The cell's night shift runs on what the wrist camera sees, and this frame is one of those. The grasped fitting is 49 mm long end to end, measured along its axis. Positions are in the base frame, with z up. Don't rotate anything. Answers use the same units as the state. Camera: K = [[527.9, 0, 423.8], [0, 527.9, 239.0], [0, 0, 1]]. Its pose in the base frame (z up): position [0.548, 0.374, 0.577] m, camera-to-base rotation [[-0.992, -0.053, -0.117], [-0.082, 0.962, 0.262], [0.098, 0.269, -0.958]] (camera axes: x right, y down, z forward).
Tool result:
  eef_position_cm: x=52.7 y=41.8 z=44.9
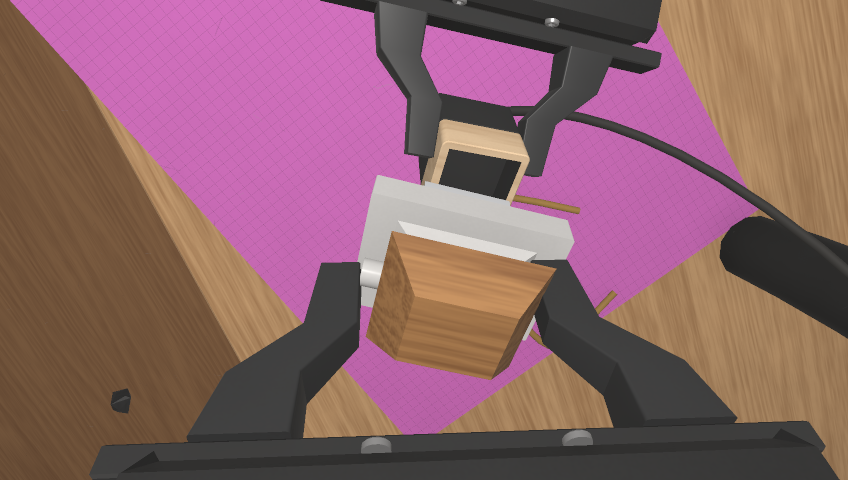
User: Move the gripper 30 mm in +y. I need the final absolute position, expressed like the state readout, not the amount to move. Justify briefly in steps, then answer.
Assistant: Now at x=52.7 y=41.8 z=44.9
Move by x=0.0 y=3.0 z=0.0
x: 52.7 + 0.0 = 52.7
y: 41.8 + 3.0 = 44.8
z: 44.9 + 0.0 = 44.9
Answer: x=52.7 y=44.8 z=44.9
